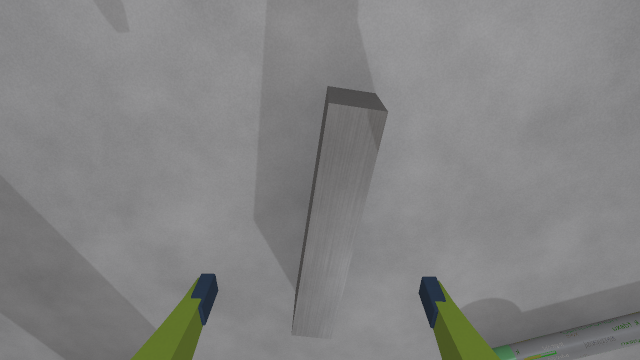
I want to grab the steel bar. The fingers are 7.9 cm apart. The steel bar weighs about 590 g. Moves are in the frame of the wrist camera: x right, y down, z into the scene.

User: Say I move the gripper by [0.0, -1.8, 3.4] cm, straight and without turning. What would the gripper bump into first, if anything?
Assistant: Nothing

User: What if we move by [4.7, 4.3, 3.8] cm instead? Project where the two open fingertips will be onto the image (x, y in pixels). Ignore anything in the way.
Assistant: [333, 342] and [488, 344]

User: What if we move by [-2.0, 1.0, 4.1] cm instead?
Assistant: [204, 276] and [356, 278]

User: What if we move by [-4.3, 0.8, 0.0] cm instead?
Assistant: [108, 302] and [310, 305]

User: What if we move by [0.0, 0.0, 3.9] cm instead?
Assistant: [241, 258] and [395, 260]

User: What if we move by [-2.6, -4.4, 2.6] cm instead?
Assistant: [180, 170] and [347, 172]

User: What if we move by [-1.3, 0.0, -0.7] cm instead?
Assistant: [175, 287] and [389, 290]
